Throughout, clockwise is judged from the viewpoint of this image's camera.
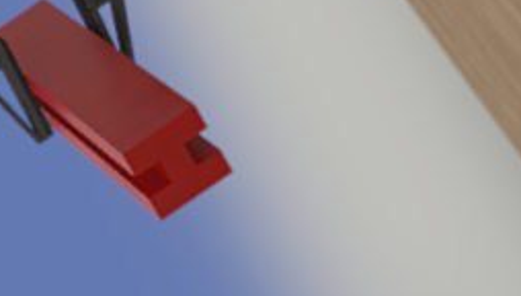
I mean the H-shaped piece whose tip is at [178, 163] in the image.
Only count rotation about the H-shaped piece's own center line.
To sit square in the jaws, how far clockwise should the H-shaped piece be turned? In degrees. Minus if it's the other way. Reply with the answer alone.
3
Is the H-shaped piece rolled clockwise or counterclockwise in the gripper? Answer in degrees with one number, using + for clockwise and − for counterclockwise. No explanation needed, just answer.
-3
